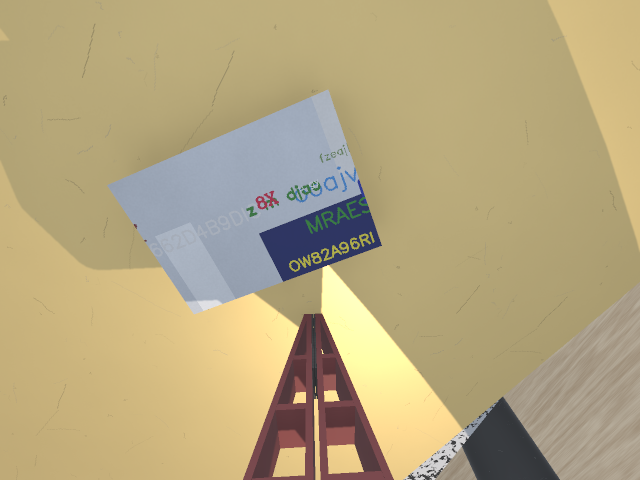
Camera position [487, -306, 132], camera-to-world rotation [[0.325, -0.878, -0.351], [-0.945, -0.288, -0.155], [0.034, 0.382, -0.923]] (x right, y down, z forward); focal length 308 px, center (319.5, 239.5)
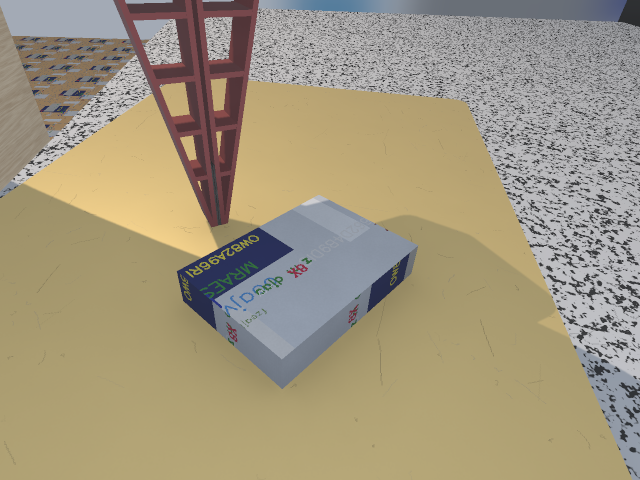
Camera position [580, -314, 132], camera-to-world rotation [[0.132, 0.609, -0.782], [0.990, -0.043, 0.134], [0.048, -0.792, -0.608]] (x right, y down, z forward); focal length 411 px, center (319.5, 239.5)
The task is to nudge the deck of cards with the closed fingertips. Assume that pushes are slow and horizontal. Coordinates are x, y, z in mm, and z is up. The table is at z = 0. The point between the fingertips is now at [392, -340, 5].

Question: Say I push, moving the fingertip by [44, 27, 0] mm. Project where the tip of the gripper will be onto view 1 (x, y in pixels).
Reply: [288, 234]

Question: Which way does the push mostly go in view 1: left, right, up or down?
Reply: up

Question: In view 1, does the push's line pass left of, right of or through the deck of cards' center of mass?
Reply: Right of it

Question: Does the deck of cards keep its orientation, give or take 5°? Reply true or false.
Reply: false
